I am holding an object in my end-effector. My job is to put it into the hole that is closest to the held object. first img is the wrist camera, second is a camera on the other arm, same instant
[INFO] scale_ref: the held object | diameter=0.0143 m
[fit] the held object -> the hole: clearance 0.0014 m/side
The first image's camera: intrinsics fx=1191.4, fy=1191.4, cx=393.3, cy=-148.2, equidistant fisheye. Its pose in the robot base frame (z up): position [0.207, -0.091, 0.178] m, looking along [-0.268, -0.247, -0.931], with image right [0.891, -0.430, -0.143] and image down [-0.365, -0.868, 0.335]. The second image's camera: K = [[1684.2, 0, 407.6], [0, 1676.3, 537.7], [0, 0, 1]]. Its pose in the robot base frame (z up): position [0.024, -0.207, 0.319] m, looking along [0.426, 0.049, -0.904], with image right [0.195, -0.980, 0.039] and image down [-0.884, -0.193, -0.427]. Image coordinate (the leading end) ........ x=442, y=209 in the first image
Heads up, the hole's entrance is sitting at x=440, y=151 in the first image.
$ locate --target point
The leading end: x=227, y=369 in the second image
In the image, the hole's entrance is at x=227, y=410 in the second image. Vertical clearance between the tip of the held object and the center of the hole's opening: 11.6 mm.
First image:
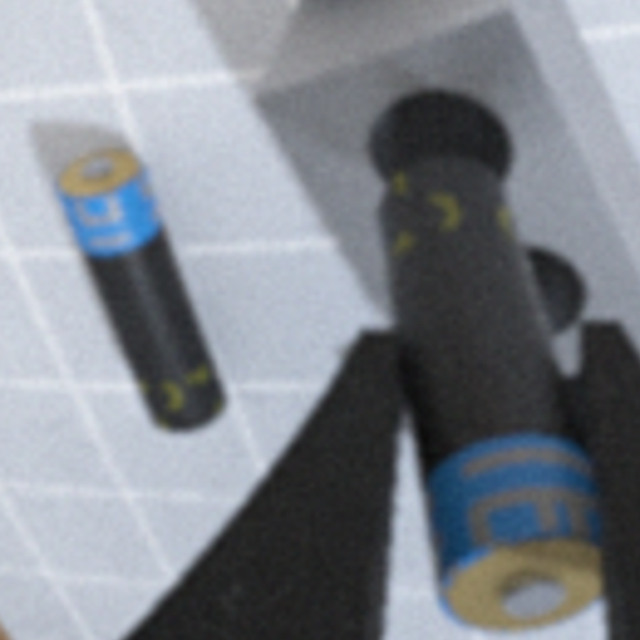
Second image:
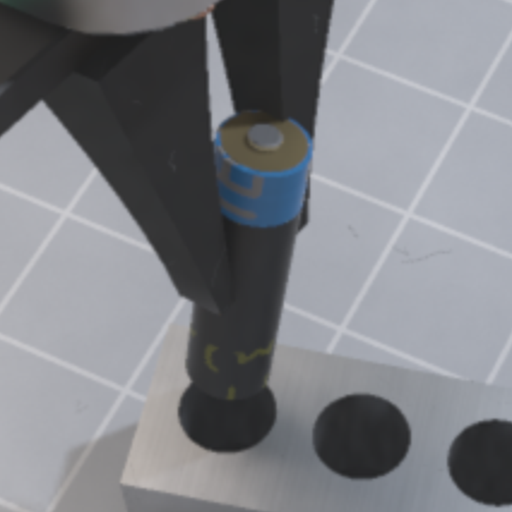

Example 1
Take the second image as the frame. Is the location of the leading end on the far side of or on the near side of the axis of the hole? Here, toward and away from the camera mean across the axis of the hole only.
Far side
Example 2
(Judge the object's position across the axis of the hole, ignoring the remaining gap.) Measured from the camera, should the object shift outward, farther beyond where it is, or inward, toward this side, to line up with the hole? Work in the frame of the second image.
Inward
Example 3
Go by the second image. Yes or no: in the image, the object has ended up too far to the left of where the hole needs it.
No
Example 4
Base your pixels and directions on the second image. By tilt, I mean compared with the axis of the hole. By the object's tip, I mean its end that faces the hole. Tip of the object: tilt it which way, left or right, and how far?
10° to the right
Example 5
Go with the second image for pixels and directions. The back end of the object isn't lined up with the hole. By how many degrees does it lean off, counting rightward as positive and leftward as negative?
+10°
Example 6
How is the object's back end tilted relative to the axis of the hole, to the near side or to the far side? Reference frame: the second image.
Far side
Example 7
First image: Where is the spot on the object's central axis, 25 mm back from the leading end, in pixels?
x=479, y=370
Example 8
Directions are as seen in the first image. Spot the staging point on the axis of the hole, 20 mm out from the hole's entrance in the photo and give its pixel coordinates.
x=418, y=258
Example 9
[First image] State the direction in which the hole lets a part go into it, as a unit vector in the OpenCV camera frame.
[0.14, -0.34, 0.93]
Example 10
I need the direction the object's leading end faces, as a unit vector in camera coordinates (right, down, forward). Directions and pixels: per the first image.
[-0.10, -0.34, 0.93]
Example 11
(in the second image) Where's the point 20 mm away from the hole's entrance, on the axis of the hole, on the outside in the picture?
x=220, y=349
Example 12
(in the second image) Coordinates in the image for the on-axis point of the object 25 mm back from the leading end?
x=244, y=263
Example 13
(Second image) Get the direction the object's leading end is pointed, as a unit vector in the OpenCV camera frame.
[-0.19, 0.58, 0.79]
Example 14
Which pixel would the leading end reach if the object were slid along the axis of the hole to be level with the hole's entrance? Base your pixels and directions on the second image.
x=231, y=403
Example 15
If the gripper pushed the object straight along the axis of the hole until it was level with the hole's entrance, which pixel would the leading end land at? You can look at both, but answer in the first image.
x=453, y=150
